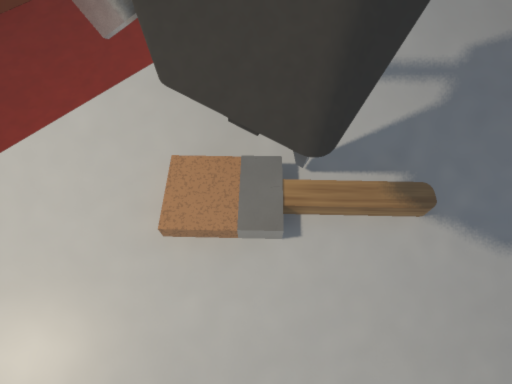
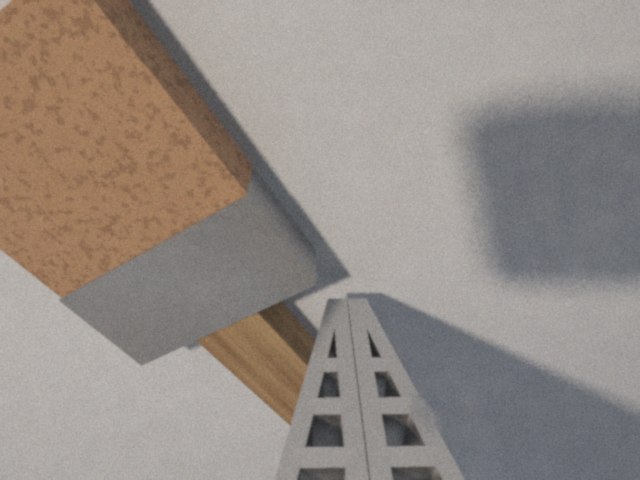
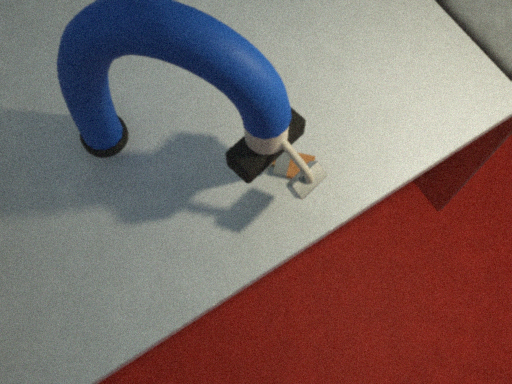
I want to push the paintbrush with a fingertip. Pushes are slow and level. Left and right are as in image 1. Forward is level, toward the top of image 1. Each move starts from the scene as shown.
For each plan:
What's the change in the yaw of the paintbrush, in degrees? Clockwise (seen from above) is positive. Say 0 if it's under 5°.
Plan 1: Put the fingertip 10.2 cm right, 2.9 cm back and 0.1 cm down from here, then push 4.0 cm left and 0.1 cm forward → 0
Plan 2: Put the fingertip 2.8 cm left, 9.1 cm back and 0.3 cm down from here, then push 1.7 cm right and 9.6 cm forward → -38
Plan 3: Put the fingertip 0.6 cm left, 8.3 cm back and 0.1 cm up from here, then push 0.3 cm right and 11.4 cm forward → -50
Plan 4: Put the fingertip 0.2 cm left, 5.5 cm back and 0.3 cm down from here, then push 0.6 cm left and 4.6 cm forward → -25
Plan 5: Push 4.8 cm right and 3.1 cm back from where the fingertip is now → 11
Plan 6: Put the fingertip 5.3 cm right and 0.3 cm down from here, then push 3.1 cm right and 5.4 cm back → 14
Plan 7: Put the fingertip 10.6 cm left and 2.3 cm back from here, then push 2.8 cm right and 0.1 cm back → 0
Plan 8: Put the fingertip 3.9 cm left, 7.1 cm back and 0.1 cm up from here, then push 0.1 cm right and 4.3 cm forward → 16
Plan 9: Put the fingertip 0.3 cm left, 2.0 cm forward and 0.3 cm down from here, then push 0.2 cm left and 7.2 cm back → 33
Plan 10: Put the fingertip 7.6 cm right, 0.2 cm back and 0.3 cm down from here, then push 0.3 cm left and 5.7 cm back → 21
